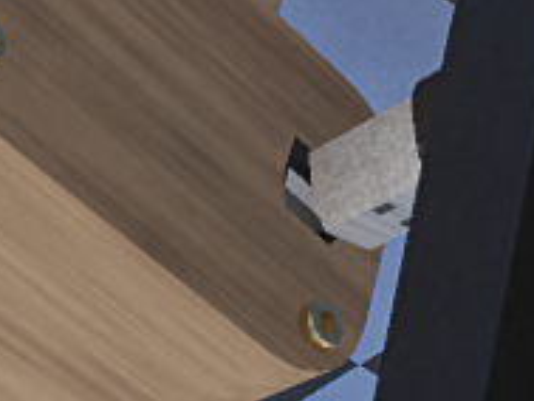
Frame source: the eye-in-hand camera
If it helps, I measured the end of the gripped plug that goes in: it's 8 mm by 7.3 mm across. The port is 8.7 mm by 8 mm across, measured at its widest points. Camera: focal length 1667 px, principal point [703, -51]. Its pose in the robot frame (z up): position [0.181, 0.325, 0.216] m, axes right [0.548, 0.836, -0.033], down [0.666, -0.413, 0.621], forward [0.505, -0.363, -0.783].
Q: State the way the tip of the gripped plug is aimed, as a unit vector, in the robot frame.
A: [0.00, -1.00, 0.07]
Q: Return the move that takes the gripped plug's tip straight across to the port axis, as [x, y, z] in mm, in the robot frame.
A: [3.0, 0.0, -7.3]
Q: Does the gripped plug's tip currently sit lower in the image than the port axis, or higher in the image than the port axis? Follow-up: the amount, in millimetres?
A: Lower, 1.8 mm
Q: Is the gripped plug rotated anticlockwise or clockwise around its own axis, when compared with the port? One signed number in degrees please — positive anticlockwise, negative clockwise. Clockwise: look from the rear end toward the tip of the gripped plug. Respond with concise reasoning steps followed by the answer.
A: Across its tip, its midline runs from [338, 168] to [345, 242]
Matched to the port, that would run from [347, 175] to [335, 235]
So it's rolled about 20° anticlockwise
Final answer: +20
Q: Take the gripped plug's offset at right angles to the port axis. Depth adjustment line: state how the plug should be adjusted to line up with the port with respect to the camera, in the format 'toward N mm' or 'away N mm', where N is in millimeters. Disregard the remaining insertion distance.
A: away 7.7 mm
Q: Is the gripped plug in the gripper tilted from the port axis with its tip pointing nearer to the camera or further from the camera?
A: Nearer
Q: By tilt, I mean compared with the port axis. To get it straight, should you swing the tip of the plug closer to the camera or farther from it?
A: farther
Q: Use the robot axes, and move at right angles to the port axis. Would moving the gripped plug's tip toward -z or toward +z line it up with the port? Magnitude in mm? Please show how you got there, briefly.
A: Move toward the bottom of the picture ≈ -1.8 mm, along [0.82, 0.00, 0.58]
Move further from the camera ≈ 7.7 mm, along [0.58, 0.00, -0.82]
z: -1.8 × 0.58 + 7.7 × -0.82 = -7.4 mm
Final answer: -z, 7.4 mm
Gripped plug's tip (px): [341, 205]
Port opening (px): [317, 194]
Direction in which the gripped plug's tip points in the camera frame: [-0.84, 0.46, 0.30]
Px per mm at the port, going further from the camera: 6.6
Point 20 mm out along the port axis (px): [487, 113]
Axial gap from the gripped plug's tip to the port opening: 7.6 mm
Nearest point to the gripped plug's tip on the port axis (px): [379, 164]
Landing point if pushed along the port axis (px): [277, 235]
